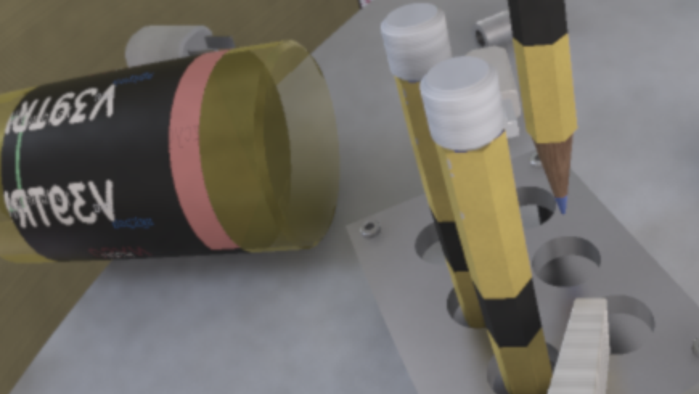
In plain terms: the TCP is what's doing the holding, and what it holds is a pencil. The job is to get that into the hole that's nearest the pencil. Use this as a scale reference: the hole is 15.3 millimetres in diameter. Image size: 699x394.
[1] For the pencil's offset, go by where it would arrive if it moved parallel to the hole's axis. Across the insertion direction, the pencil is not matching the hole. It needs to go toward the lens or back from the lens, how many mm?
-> Toward the lens, 4 mm.

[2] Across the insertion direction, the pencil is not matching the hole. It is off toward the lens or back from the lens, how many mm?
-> Back from the lens, 4 mm.

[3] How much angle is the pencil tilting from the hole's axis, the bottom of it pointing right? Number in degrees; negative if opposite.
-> 1

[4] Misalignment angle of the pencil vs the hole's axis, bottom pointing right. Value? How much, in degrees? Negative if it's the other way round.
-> 1

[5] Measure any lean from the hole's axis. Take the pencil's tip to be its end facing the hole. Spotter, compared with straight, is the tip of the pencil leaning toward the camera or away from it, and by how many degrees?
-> Toward the camera, 3°
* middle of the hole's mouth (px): (566, 260)
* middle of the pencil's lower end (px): (563, 212)
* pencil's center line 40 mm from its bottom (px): (540, 42)
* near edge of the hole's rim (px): (569, 286)
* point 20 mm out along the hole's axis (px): (557, 193)
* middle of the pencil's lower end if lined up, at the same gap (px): (561, 225)
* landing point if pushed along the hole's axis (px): (567, 248)
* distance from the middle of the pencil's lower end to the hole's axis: 4 mm
